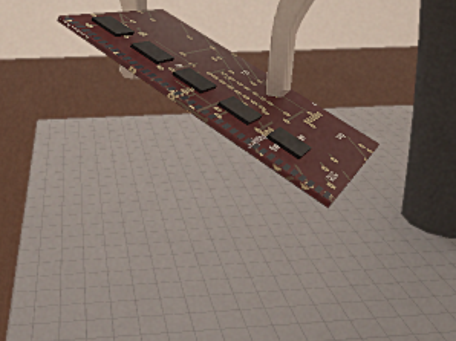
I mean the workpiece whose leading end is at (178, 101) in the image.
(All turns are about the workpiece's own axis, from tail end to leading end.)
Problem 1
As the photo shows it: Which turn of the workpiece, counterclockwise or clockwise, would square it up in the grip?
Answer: Counterclockwise
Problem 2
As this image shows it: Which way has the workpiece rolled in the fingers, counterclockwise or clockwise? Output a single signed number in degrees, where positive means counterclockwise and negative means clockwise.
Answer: -26
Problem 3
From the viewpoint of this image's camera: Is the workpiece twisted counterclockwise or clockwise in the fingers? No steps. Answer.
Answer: Clockwise
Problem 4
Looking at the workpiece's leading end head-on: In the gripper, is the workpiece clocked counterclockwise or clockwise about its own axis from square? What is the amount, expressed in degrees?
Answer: Clockwise, 26 degrees
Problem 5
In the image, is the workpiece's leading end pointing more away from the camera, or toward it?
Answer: Toward
